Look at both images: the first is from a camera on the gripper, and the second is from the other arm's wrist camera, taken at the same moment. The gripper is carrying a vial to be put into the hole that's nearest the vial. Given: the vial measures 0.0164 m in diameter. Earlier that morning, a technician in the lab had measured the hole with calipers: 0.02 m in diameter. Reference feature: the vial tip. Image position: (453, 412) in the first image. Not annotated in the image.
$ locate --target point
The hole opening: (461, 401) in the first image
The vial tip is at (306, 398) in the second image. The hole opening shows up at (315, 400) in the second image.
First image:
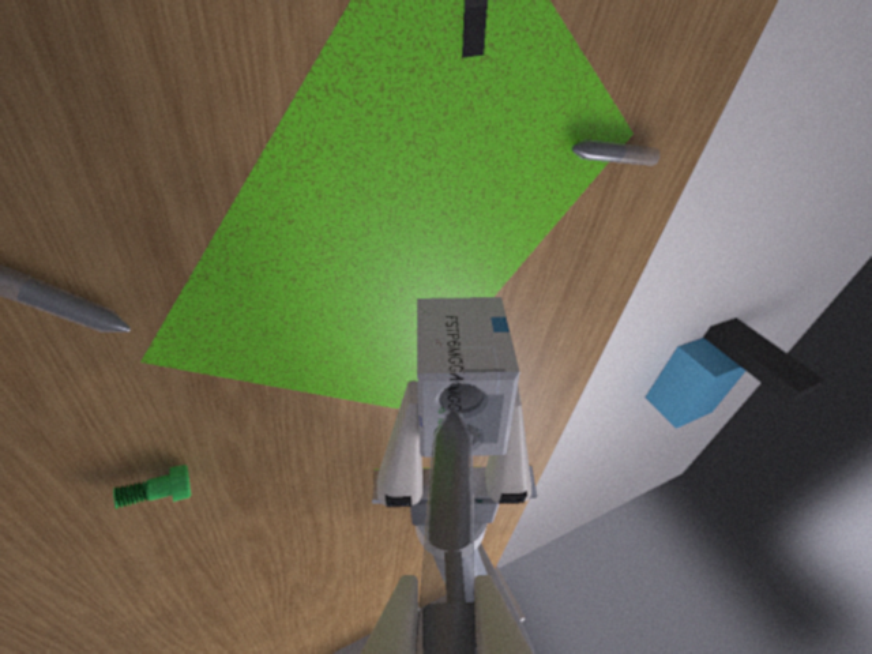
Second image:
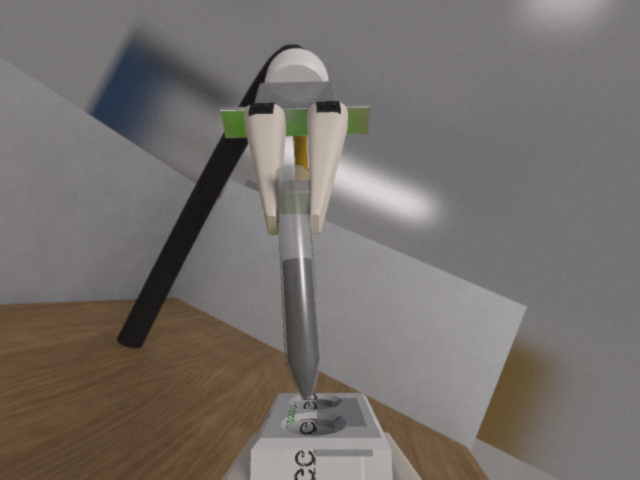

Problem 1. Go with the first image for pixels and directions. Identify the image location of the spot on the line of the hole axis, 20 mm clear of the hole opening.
(465, 439)
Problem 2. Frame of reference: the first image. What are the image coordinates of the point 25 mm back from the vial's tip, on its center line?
(451, 456)
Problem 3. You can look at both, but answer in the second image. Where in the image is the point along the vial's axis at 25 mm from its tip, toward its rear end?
(302, 338)
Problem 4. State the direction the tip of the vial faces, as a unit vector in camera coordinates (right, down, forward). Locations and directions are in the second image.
[0.09, 0.95, -0.30]
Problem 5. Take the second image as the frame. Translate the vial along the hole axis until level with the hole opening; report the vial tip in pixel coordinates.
(306, 404)
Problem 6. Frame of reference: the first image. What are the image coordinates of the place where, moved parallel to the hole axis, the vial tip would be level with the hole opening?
(452, 409)
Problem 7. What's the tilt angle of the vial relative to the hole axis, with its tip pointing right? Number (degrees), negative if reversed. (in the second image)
5
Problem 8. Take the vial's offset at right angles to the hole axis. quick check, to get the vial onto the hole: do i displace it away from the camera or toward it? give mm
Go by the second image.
away from the camera, 4.6 mm
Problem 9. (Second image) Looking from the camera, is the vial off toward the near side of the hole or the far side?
Near side
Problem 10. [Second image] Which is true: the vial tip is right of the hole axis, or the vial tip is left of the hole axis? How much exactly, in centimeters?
0.39 cm left
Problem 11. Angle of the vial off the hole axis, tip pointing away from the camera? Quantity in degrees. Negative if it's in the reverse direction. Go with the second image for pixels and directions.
-7
